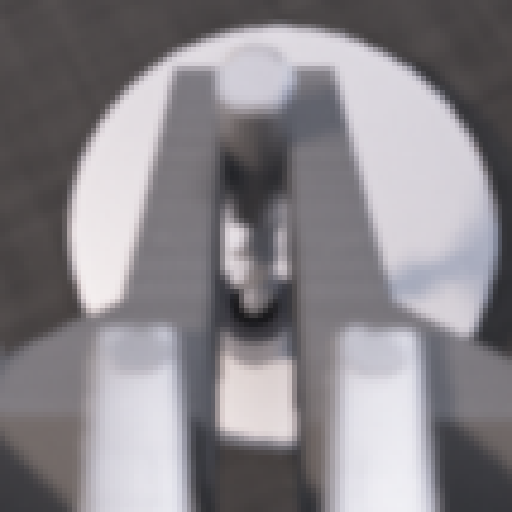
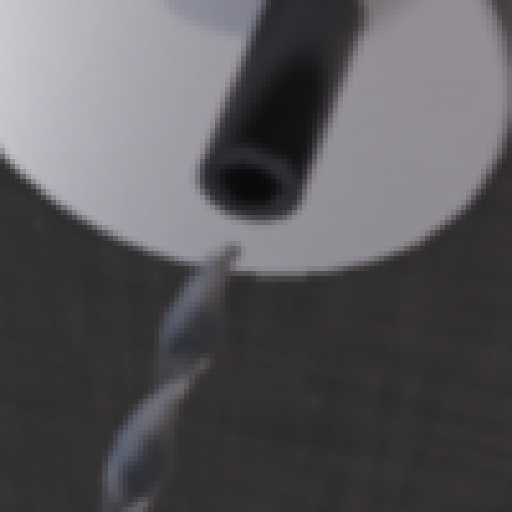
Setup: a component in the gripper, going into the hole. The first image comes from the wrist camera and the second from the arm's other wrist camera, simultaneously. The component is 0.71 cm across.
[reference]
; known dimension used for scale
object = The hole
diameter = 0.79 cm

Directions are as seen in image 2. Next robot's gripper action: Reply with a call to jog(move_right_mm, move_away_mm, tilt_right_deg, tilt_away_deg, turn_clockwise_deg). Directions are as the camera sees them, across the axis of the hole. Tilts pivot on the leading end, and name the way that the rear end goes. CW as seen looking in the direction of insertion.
jog(0.0, 0.3, 1, -1, 0)
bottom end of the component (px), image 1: (253, 291)
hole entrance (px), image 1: (253, 302)
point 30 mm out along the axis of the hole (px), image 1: (253, 265)
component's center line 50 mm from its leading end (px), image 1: (254, 204)
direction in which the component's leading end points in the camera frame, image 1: [0.06, 0.42, 0.91]
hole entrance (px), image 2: (248, 187)
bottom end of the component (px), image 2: (221, 257)
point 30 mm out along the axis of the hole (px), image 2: (172, 386)
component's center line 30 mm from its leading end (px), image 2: (138, 467)
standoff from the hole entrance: 11 mm
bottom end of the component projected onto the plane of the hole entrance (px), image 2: (248, 186)
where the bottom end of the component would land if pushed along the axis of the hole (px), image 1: (254, 304)
